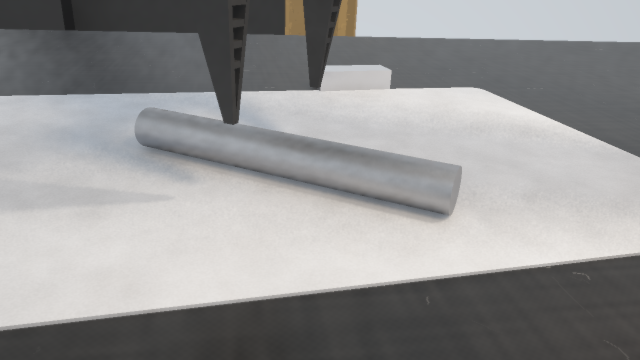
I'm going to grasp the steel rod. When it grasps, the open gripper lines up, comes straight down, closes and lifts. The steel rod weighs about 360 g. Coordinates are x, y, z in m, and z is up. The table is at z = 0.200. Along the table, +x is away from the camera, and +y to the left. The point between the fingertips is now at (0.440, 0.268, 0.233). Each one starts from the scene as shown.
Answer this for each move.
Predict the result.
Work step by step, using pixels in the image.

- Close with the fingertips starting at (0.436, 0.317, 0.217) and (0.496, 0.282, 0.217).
Open fingertips: (164, 136) and (259, 104)
Their height above the table: 0.017 m
Way in: clear.
The fingers overlap it by 0.003 m from their tips.
They meet a corner or a slope.
That's too steep for friction to hold.
Answer: It slips out as the fingers close.

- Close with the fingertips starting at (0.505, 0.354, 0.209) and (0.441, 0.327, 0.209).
Open fingertips: (132, 107) and (145, 147)
Their height above the table: 0.009 m
Way in: clear.
The fingers overlap it by 0.009 m from their tips.
They only catch its edge, so the first finger pushes it aside.
Answer: A finger catches its edge, and pushes it aside.
